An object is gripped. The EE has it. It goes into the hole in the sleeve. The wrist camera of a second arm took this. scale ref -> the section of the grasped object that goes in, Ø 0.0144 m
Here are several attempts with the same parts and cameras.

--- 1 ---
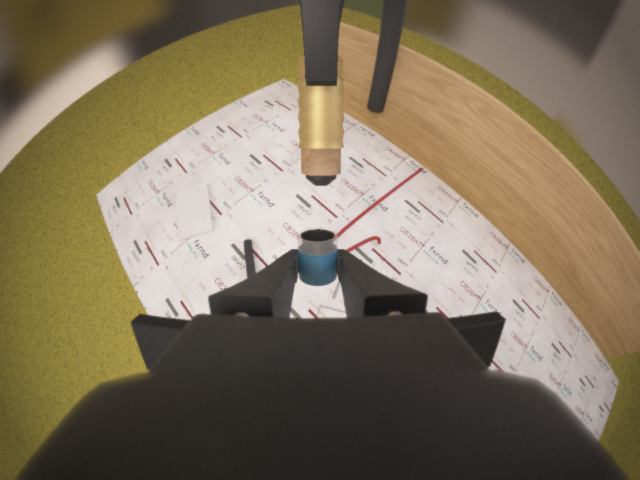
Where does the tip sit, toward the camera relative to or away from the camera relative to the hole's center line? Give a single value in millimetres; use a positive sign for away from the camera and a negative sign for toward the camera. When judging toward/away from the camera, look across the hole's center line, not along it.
0.0
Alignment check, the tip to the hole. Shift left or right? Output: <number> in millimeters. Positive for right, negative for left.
-1.8
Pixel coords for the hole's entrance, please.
(317, 234)
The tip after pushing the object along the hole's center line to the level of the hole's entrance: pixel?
(321, 234)

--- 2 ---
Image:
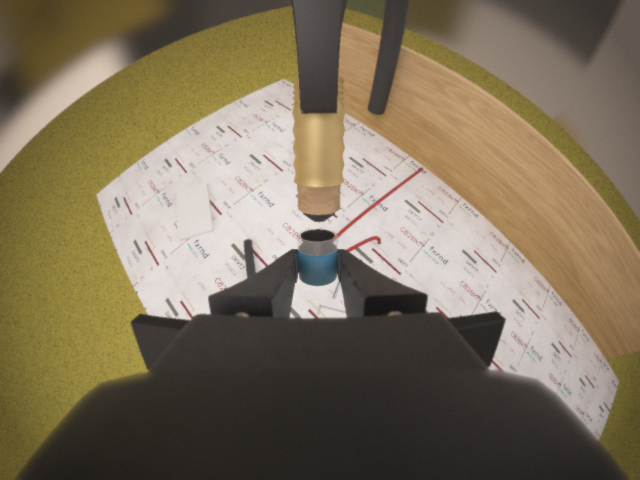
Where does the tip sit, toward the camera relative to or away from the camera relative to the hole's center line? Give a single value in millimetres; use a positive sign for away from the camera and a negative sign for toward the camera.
-11.4
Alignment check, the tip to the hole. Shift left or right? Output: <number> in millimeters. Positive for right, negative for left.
-0.7
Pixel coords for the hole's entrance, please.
(317, 234)
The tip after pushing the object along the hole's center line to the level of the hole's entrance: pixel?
(319, 243)

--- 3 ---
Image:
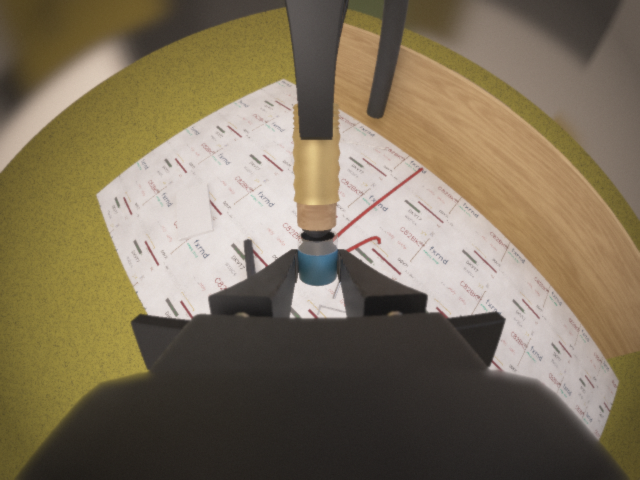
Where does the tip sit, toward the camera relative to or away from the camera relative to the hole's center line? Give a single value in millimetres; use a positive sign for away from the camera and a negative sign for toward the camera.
-4.9
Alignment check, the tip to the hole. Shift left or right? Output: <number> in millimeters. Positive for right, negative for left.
0.3
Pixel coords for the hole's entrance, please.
(317, 234)
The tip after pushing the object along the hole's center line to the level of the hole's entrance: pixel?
(316, 238)

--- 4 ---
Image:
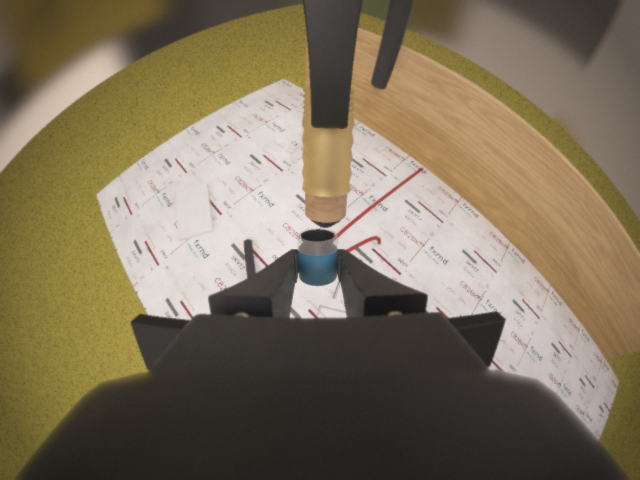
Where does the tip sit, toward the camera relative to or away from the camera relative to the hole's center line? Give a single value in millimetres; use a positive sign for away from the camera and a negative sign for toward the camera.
-8.0
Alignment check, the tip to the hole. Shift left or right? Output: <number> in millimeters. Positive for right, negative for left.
-3.7
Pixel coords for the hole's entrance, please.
(317, 234)
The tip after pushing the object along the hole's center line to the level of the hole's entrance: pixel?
(325, 241)

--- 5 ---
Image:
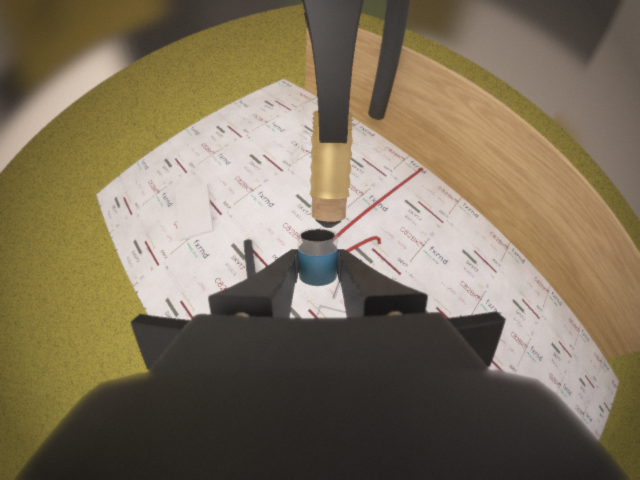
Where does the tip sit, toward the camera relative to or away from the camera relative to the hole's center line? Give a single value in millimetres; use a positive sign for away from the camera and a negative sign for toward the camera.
12.8
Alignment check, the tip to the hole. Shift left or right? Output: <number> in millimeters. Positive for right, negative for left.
-5.5
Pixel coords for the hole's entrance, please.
(317, 234)
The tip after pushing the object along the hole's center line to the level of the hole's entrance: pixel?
(328, 226)

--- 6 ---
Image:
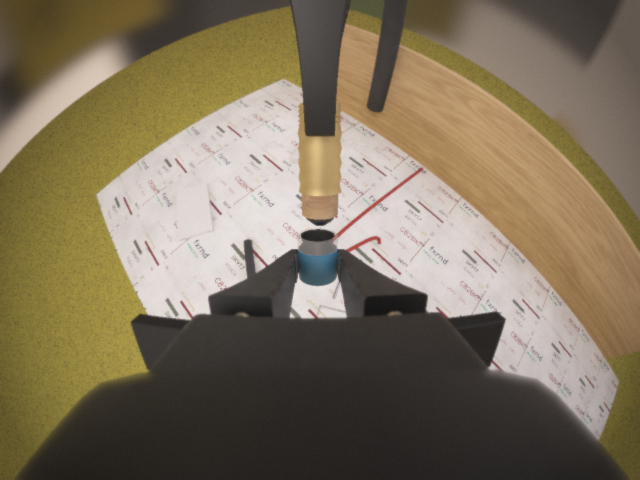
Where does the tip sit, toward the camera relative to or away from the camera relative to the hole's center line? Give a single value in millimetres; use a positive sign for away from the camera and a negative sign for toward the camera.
6.6
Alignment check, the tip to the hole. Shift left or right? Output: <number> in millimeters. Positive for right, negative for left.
-1.3
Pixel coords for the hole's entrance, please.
(317, 234)
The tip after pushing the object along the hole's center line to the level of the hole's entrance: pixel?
(320, 230)

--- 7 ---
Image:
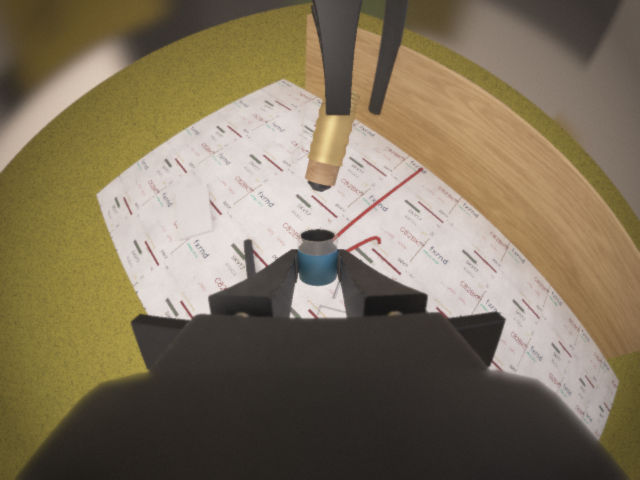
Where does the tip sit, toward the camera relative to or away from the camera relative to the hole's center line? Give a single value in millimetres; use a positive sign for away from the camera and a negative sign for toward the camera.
30.9
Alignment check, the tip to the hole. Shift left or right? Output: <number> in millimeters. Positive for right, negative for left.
-0.2
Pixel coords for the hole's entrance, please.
(317, 234)
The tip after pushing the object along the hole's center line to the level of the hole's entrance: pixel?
(317, 216)
